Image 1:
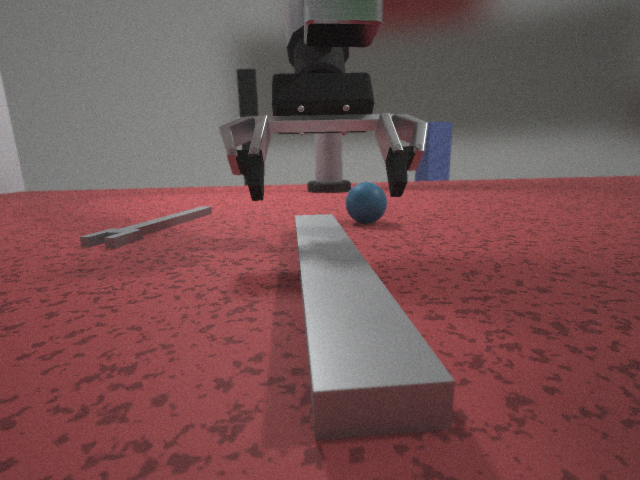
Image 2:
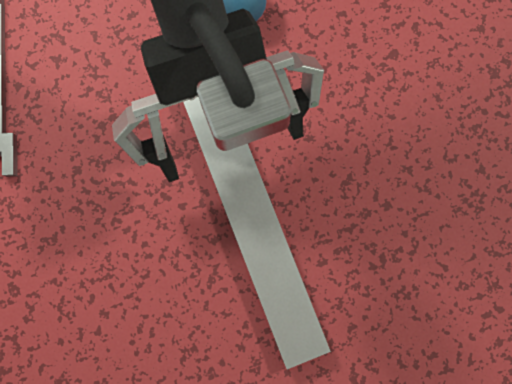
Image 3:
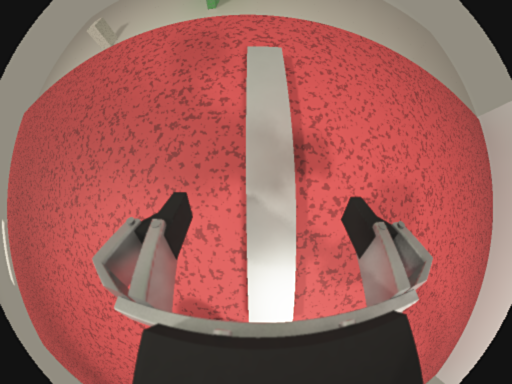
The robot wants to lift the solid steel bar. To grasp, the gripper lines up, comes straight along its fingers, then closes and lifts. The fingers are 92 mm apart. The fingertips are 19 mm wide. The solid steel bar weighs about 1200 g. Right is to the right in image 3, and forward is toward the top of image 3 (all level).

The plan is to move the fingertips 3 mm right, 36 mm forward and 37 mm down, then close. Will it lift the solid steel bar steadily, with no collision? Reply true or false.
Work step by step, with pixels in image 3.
Open fingertips: [211, 160] and [324, 164]
Their height above the table: 12 mm
Way in: clear.
The fingers overlap it by 12 mm from their tips.
Width at the pads: 37 mm
Once gripped, the pads press on it head-on.
Weight: about 1200 g
Center of mass: [269, 167]
The pads can hold that.
Answer: true
